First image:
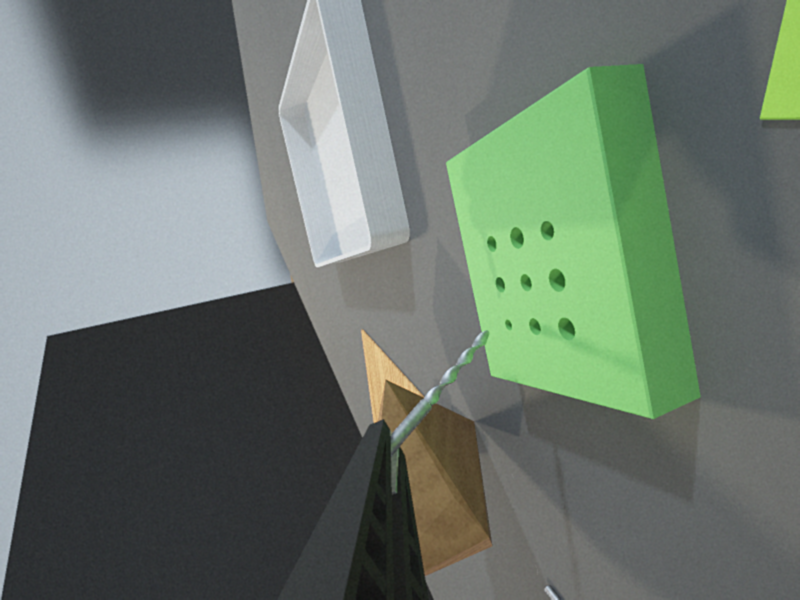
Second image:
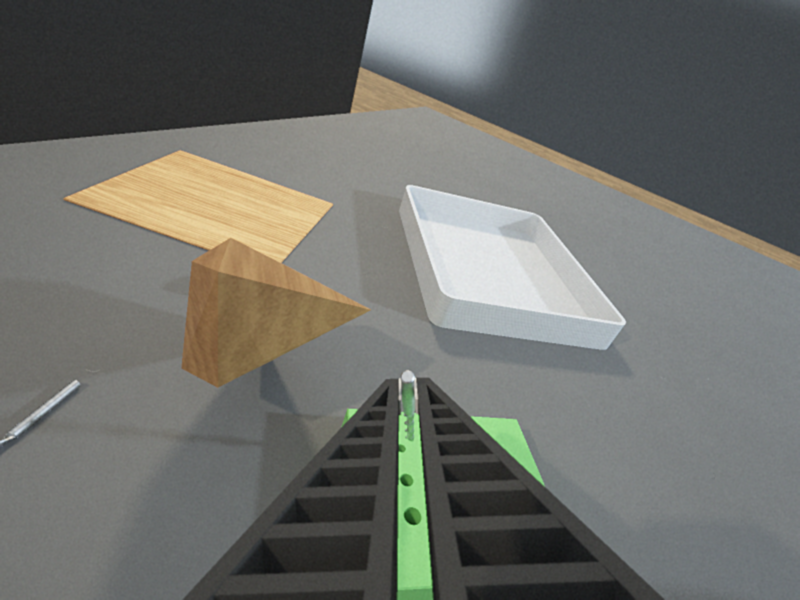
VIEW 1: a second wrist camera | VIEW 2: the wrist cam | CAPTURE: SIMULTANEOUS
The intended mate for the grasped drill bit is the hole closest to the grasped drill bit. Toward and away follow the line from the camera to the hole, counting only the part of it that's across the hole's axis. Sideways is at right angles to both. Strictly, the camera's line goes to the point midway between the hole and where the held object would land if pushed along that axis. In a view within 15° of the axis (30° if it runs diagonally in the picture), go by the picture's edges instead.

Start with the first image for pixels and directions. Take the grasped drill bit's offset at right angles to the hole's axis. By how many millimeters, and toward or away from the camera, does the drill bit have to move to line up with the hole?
3 mm away from the camera.
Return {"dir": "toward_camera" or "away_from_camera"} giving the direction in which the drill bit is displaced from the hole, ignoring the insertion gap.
{"dir": "toward_camera"}
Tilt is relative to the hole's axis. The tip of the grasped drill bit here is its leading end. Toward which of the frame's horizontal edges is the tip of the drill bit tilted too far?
Toward the top edge
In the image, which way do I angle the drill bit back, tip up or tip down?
Tip down
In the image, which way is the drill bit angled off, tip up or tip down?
Tip up
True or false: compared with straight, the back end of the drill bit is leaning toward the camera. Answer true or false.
true
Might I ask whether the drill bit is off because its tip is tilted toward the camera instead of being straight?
No
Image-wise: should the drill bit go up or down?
Up
